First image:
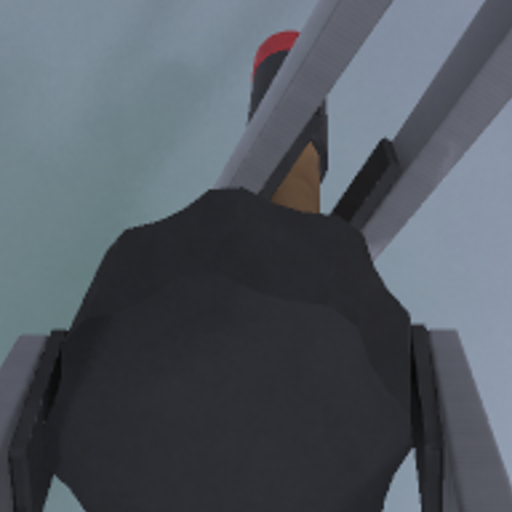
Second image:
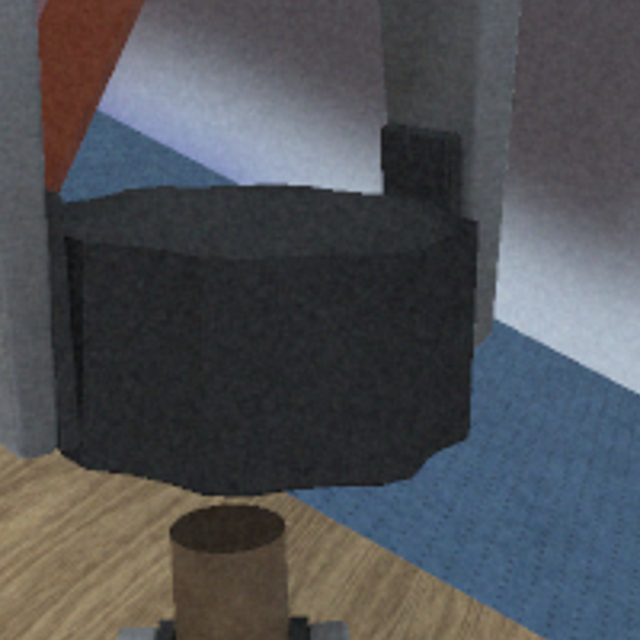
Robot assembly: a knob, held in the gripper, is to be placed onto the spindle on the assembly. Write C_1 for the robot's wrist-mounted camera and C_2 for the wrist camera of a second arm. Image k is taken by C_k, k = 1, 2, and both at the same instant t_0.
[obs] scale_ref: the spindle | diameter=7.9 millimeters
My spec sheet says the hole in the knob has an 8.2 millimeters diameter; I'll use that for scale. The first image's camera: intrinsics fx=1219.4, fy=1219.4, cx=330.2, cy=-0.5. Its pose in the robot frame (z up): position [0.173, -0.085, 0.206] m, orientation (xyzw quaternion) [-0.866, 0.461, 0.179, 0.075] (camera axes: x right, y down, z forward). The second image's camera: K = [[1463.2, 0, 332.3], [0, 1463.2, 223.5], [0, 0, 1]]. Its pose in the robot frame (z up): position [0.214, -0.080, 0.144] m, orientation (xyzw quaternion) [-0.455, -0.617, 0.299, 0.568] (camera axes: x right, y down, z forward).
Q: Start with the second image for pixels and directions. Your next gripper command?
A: Tilt the knob's rear end 3° left and 3° toward the camera, pivoting on its leading end. Move the knob 2 mm left and 1 mm toward the camera. Then guide it straight on.
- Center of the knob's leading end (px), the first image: (247, 335)
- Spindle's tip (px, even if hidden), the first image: (277, 296)
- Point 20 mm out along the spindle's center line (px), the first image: (270, 431)
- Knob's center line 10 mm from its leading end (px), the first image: (231, 406)
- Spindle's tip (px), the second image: (227, 527)
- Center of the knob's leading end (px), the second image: (257, 423)
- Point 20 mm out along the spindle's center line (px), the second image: (215, 242)
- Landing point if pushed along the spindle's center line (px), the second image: (261, 520)
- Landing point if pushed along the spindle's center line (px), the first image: (251, 293)
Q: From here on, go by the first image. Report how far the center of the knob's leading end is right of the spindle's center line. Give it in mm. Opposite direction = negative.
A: -2
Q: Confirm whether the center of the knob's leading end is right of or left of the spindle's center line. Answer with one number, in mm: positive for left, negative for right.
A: 2
